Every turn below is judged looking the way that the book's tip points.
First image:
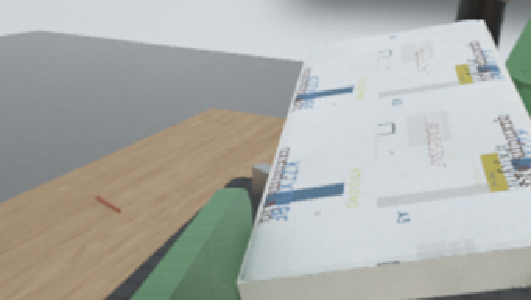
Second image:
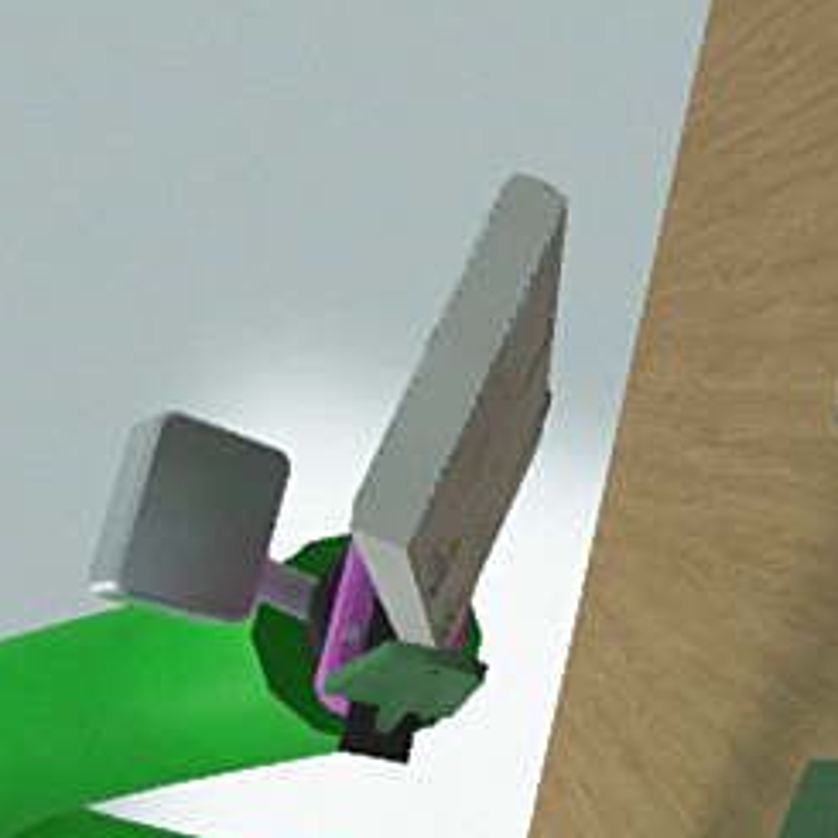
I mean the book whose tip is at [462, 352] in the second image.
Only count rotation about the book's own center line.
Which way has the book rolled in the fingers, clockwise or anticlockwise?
anticlockwise
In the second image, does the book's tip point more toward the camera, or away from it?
toward
